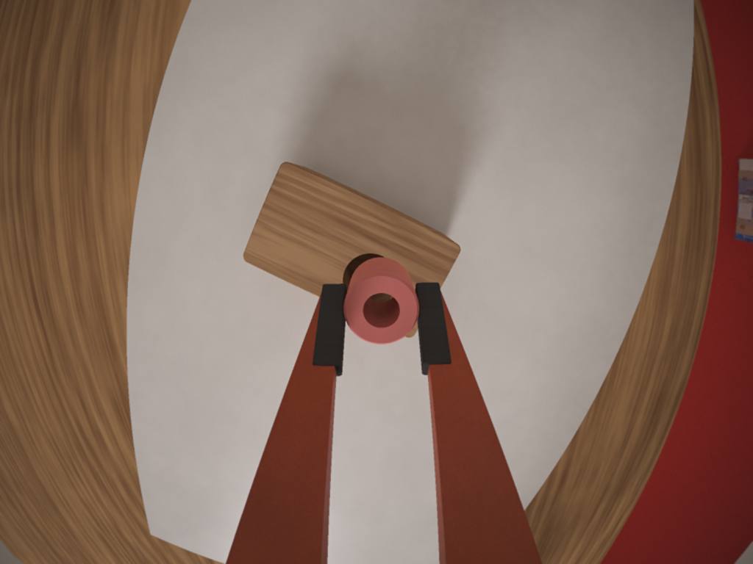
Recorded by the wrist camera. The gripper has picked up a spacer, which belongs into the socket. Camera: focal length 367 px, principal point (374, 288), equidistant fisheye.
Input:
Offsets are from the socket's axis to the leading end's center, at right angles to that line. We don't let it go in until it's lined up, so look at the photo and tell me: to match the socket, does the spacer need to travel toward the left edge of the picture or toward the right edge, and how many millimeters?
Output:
Toward the left edge, 5 mm

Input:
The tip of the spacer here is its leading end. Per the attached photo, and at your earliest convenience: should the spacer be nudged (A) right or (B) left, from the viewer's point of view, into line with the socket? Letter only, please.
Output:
B

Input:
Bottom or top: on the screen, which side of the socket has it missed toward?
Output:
top

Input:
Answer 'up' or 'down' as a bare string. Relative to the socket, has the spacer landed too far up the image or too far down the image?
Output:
up
